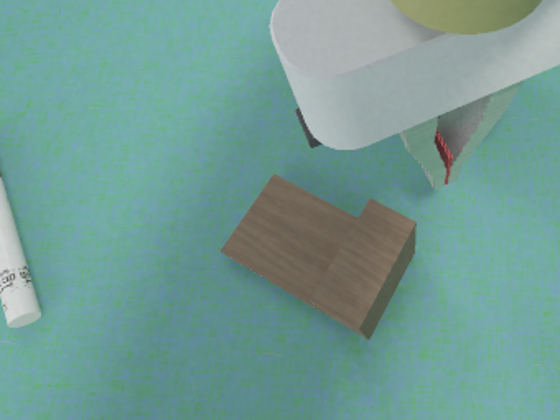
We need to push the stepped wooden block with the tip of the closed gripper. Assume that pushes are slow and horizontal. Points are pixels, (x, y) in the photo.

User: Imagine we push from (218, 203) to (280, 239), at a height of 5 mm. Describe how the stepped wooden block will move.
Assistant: It slides along with almost no turn.
